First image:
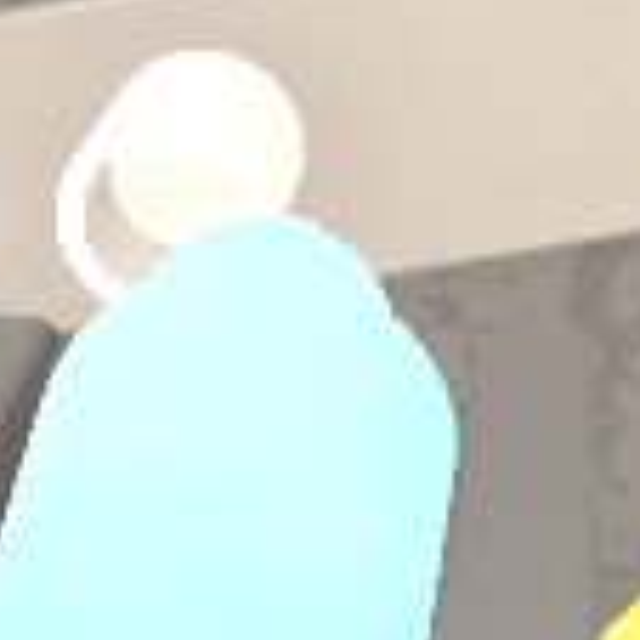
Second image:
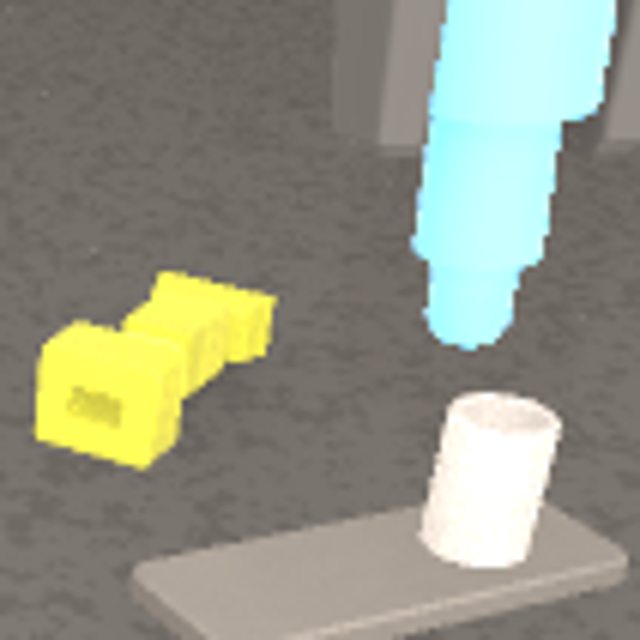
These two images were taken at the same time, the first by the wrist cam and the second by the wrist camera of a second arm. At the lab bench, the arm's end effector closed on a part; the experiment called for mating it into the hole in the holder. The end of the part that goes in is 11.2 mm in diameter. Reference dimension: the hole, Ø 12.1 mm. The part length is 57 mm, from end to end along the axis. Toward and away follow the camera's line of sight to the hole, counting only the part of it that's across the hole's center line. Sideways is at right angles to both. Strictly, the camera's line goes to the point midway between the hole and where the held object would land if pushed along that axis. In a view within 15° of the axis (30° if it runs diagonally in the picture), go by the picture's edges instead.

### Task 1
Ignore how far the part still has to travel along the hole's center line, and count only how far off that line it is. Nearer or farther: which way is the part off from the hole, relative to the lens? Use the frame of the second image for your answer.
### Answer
Nearer

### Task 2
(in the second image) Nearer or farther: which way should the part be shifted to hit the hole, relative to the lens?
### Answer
Farther

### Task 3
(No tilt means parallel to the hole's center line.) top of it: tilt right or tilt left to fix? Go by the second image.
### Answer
right

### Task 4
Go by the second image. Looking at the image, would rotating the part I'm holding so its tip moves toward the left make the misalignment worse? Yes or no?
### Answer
No

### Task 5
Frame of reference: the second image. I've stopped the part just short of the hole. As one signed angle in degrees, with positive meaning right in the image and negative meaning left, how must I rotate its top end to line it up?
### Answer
5°

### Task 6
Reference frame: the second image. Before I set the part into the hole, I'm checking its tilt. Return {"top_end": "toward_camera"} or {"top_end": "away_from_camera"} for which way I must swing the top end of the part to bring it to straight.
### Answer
{"top_end": "away_from_camera"}

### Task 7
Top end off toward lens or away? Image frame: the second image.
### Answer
toward

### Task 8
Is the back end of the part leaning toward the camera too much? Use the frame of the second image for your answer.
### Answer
Yes

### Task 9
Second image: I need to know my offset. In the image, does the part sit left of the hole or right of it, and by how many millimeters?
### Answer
Left of it, 8 mm
